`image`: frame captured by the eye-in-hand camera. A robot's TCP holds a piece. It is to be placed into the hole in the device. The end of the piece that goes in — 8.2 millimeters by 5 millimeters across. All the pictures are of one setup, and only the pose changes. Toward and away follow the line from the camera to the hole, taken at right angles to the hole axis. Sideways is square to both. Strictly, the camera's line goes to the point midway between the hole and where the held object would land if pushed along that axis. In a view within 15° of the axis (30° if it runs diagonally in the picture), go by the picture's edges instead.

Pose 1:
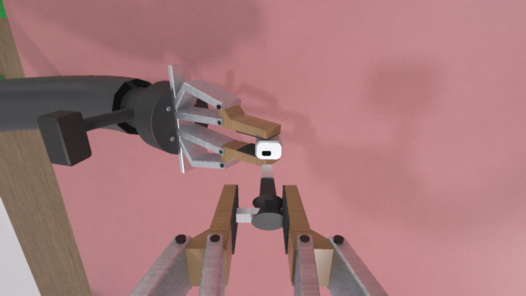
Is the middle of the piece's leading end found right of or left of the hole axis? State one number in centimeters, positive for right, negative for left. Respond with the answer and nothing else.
0.00

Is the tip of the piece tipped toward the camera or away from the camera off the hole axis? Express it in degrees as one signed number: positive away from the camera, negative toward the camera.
0

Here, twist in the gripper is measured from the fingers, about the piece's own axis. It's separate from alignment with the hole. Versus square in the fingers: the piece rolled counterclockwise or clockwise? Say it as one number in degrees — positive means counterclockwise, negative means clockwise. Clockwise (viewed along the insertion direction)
0

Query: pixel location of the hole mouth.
(266,153)

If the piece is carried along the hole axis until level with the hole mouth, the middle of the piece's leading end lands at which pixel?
(266,153)

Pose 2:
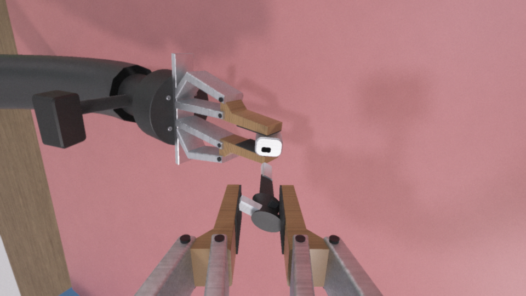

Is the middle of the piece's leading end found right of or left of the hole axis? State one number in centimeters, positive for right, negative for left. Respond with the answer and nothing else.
-0.01

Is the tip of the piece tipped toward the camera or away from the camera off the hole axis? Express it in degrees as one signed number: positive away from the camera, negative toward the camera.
-1

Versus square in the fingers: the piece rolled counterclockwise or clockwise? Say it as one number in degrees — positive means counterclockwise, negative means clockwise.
-31

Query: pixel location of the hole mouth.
(266,149)

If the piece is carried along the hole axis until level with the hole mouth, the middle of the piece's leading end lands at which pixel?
(266,152)

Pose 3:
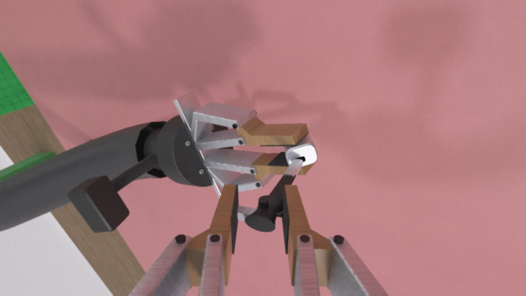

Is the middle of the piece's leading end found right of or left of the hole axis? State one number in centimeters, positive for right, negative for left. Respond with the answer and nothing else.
-0.18

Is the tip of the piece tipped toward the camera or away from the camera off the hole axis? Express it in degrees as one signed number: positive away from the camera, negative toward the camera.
-1

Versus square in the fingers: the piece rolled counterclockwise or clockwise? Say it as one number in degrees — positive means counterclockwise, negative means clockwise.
13

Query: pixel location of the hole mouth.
(300,160)

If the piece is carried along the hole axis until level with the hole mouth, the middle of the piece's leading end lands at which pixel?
(297,160)

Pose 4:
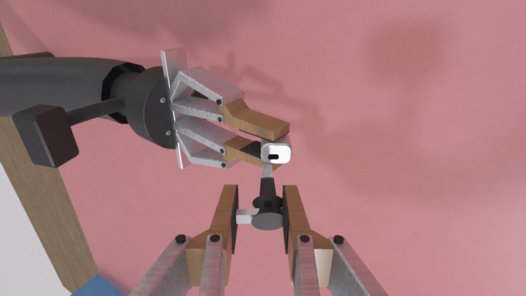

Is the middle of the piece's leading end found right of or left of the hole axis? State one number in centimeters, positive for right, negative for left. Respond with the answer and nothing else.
-0.54

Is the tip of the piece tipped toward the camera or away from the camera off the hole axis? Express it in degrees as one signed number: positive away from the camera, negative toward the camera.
6

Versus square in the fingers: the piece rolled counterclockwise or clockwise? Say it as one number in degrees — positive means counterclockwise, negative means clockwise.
3

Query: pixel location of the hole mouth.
(273,156)

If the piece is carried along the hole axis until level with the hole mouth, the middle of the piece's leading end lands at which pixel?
(266,166)

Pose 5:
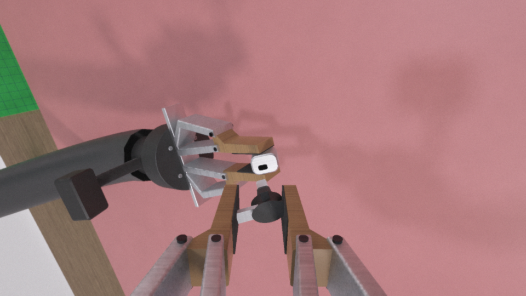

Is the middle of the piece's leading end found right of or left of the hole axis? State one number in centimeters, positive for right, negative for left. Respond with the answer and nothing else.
-0.03

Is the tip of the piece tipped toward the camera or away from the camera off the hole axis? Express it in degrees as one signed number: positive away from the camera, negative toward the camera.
11

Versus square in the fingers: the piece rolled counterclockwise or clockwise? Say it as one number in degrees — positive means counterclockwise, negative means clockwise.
15

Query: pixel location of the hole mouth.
(262,167)

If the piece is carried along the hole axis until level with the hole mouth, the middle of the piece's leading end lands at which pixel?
(262,171)

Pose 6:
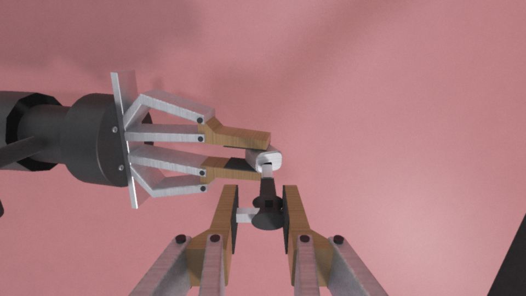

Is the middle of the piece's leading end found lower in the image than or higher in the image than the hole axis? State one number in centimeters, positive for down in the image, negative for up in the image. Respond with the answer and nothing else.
0.12

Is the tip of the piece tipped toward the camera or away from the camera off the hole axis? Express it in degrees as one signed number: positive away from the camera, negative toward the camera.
19

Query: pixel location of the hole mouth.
(267,165)

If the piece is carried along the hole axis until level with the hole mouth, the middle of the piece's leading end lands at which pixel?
(265,165)

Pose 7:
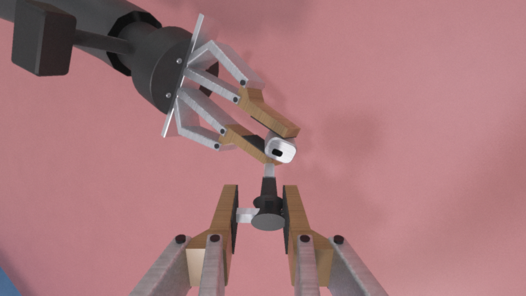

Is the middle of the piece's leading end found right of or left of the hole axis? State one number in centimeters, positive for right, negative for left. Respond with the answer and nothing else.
-0.70

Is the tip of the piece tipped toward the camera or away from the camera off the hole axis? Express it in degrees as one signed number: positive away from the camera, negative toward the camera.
-1

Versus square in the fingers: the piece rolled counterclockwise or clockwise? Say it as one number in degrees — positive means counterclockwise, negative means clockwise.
0

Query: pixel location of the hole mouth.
(277,152)

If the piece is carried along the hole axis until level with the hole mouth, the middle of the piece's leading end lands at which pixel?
(269,165)

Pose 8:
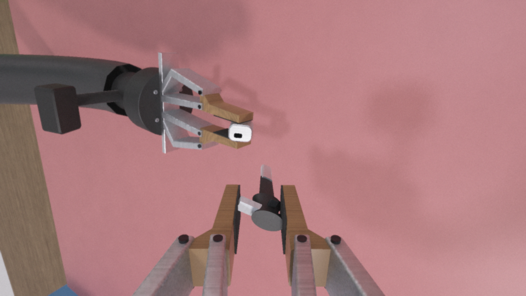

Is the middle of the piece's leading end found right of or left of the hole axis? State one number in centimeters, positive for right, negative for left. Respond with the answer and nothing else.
2.68

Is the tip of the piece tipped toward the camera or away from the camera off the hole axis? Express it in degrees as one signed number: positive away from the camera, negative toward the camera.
0

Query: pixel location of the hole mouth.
(238,135)

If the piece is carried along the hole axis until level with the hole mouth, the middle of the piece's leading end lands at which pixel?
(264,139)
